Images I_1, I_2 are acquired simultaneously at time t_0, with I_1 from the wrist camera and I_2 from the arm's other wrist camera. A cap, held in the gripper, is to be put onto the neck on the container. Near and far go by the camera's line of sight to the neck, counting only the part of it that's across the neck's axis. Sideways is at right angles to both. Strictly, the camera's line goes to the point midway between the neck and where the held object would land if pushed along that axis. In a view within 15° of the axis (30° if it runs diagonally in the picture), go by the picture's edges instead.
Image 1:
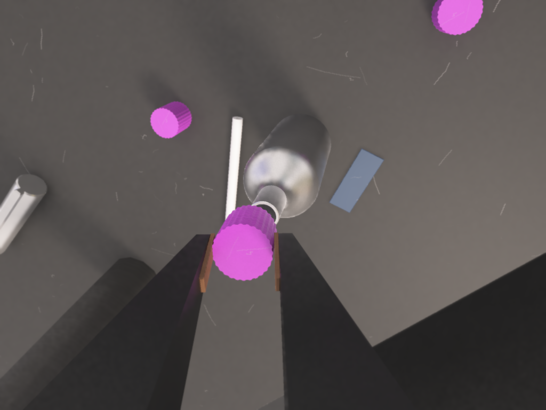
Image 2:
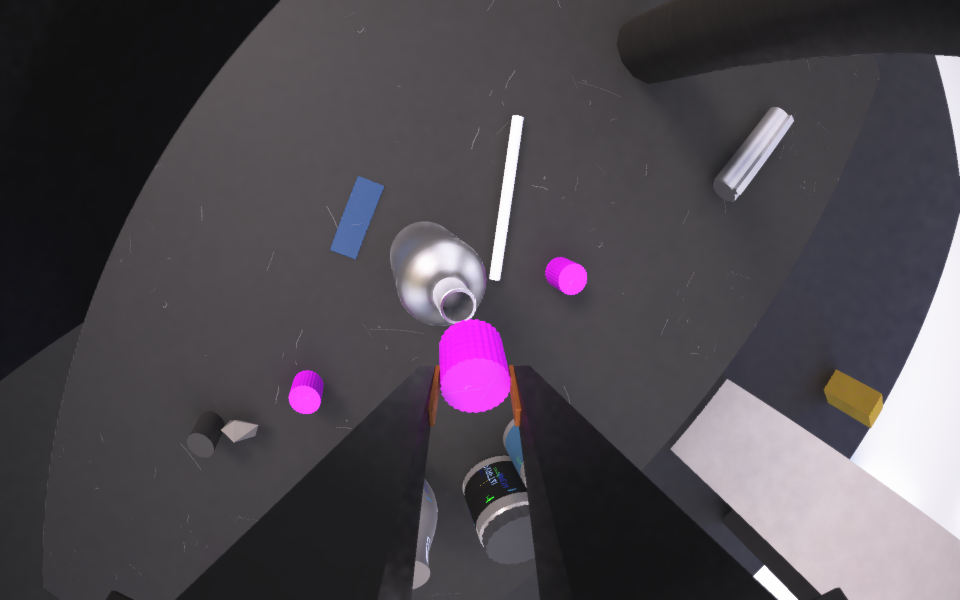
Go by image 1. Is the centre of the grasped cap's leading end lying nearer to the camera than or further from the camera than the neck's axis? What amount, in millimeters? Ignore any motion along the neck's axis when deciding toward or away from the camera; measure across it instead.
6.6 mm nearer
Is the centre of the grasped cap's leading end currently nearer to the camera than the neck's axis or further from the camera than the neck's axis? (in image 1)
Nearer
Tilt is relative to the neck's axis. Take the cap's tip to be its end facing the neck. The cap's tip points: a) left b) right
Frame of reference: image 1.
a
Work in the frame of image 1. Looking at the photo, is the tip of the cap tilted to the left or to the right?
To the left.
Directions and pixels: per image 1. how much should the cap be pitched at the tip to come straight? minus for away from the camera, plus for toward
+13.8°
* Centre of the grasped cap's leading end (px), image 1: (250, 230)
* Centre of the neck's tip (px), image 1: (263, 215)
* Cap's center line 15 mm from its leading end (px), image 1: (245, 243)
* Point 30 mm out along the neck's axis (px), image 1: (246, 249)
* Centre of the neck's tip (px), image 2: (458, 306)
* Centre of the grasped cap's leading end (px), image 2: (470, 346)
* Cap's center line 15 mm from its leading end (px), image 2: (473, 370)
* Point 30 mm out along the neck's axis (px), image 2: (475, 332)
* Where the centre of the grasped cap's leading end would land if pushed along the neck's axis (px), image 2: (456, 322)
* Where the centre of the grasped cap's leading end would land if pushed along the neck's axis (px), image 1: (264, 203)
